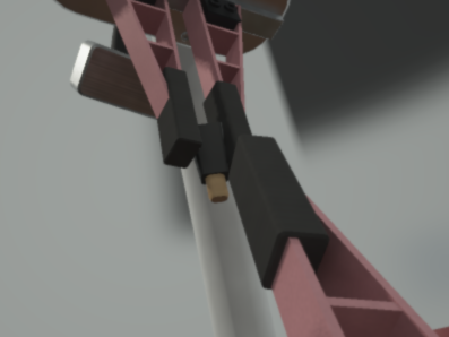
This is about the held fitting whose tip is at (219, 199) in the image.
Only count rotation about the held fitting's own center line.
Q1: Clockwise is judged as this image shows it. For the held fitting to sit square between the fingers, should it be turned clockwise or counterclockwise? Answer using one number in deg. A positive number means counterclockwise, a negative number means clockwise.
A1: -27

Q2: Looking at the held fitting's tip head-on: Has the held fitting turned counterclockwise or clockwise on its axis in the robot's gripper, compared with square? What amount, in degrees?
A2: counterclockwise, 27 degrees
